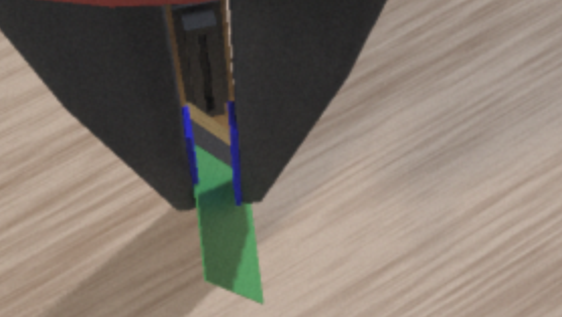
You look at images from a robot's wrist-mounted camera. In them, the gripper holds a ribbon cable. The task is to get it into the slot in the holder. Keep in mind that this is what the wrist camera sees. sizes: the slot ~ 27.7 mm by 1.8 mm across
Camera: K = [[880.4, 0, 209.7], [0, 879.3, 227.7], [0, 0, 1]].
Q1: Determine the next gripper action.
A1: Swing the ribbon cable's tail end 6° right and 9° closer to the camera, pivoting on its tip. Twist it 27° clockwise, as seen from its tail end. Shift the ribbon cable 6.2 mm closer to the camera. Then slide it straight in.

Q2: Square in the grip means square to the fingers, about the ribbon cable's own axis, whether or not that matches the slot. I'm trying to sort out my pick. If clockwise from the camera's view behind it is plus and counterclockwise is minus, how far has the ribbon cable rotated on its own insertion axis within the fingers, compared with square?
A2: -27°

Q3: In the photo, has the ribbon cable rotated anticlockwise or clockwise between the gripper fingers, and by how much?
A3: It has rotated 27° anticlockwise between the fingers.

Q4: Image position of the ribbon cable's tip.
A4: (216, 123)

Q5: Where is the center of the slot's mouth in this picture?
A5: (206, 75)

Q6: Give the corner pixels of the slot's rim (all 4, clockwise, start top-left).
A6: (197, 36), (205, 35), (214, 110), (207, 111)

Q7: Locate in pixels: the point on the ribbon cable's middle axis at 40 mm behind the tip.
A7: (234, 284)

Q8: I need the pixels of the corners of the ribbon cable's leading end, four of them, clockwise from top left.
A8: (185, 103), (189, 102), (243, 141), (240, 142)

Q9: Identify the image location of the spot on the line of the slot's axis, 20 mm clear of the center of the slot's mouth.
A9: (222, 143)

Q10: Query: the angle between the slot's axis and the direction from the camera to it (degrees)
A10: 51°

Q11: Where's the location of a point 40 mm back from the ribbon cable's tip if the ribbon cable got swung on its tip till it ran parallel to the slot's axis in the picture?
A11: (251, 271)

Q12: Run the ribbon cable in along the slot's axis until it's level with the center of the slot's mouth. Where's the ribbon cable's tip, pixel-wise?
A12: (208, 91)

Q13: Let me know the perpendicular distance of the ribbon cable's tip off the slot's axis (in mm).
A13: 6.2 mm
